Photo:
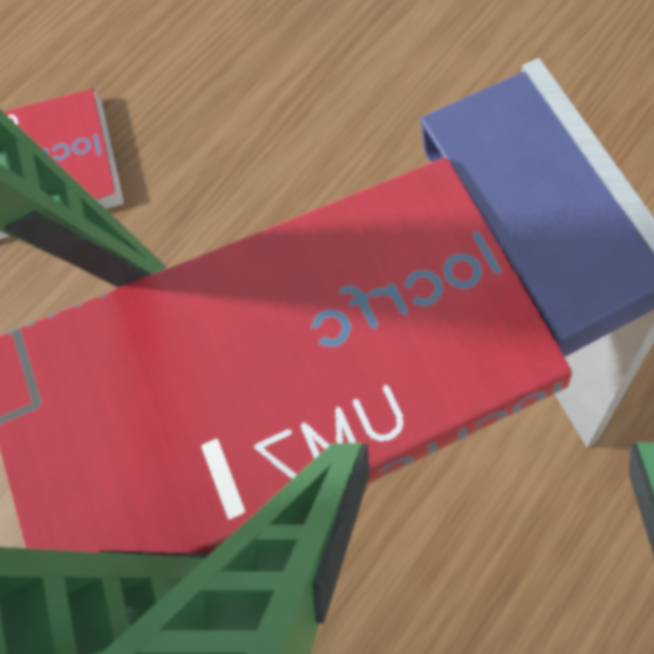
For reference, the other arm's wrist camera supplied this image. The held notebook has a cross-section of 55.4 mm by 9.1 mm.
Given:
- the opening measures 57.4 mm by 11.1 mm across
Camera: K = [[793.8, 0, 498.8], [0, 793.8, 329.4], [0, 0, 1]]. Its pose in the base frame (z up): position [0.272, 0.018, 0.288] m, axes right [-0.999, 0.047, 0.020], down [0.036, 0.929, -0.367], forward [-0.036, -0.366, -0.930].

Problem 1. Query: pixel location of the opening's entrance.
(485, 237)
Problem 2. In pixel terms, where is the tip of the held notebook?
(504, 267)
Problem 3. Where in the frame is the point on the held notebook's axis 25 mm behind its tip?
(392, 316)
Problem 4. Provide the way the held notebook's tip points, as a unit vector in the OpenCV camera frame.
[0.89, -0.41, 0.21]
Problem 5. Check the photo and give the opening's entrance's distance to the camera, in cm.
17.2 cm
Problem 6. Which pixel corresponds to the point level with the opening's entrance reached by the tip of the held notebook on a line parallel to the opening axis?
(510, 264)
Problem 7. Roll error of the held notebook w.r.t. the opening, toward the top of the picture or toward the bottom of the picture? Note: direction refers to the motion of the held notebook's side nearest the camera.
Up
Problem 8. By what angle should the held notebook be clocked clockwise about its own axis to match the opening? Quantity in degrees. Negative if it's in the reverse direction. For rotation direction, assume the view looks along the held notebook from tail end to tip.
3
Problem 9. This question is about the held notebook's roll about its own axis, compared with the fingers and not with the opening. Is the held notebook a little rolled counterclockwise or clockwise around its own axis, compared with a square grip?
Counterclockwise
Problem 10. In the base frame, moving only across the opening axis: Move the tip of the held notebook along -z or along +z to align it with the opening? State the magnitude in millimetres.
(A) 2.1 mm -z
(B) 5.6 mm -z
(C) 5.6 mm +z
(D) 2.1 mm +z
B
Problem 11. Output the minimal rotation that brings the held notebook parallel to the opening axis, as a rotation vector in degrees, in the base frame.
[-1, 1, 2]
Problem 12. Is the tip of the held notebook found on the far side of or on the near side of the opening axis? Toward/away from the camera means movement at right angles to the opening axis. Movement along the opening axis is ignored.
Near side
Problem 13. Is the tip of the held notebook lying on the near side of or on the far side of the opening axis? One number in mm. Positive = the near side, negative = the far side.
9.3
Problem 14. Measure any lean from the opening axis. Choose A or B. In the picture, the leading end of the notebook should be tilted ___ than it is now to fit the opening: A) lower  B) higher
B
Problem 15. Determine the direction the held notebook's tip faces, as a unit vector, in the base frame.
[-0.91, -0.41, -0.03]
